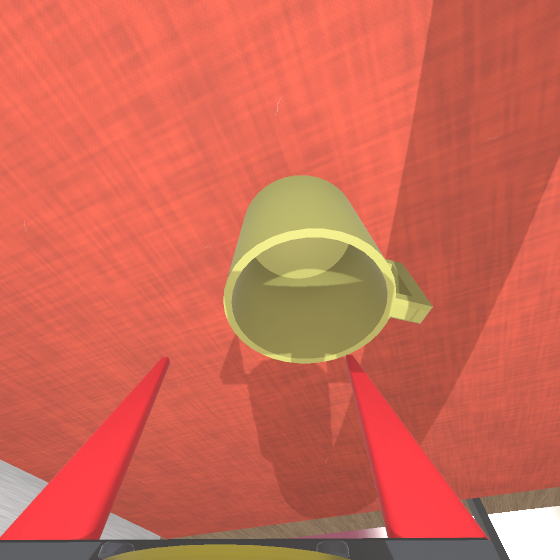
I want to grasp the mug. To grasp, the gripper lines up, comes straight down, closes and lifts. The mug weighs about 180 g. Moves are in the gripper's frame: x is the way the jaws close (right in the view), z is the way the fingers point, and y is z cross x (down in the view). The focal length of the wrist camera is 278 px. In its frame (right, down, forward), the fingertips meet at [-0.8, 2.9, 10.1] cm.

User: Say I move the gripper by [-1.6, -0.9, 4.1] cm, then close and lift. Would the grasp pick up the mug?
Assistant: Yes.

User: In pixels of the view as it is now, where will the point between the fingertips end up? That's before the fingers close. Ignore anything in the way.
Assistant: [228, 276]

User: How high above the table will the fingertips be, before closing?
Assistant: 6.1 cm

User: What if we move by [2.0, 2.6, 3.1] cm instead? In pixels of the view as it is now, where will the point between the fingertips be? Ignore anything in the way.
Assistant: [303, 343]

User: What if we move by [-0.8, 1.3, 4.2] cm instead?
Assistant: [247, 310]

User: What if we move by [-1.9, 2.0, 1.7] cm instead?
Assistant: [220, 359]
